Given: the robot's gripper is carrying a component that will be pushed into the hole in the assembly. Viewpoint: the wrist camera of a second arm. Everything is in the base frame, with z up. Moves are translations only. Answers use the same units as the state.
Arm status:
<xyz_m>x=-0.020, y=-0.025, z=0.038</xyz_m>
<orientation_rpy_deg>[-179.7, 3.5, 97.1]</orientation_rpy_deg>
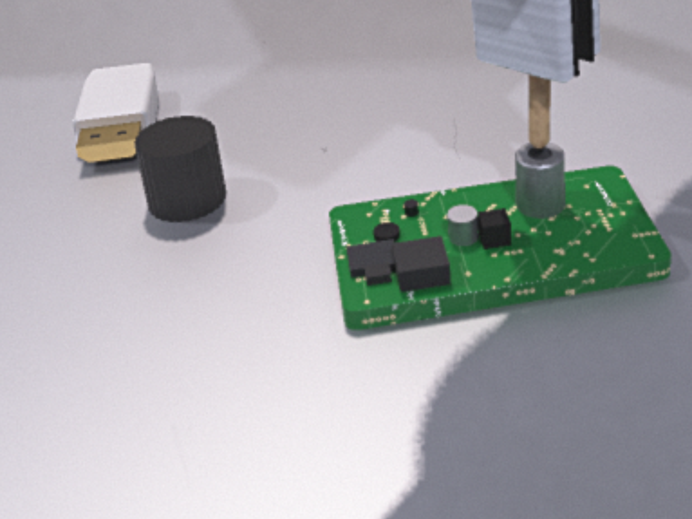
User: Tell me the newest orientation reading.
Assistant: [-179.7, 3.5, 97.1]
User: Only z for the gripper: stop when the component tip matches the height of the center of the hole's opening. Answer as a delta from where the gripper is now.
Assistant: x=0.000, y=0.000, z=-0.001
